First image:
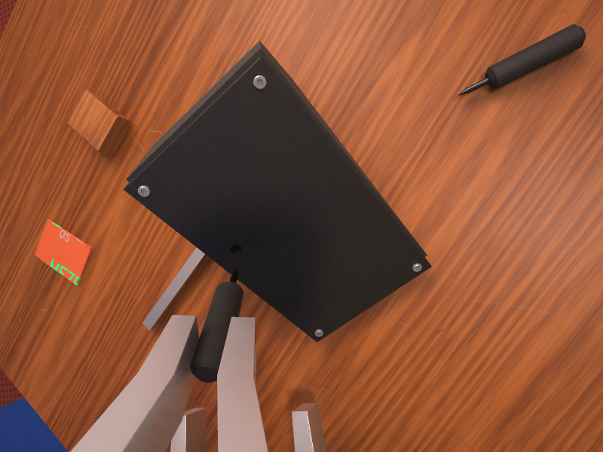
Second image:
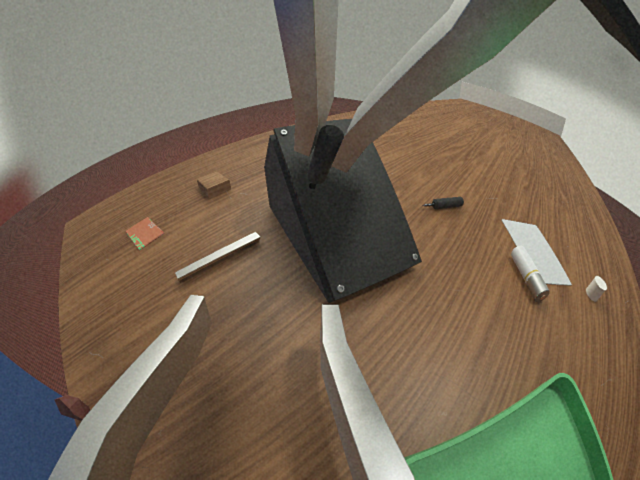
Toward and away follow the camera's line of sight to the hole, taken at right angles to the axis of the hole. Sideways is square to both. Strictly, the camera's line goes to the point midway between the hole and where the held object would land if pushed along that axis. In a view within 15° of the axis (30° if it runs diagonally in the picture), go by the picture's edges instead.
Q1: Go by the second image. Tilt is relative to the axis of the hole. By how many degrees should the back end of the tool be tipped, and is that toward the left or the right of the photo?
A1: 6°, toward the right.
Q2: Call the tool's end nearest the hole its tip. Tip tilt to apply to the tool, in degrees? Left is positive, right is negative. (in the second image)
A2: +6°
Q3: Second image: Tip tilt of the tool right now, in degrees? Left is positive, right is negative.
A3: -6°
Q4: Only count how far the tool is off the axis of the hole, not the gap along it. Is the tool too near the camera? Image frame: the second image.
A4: Yes
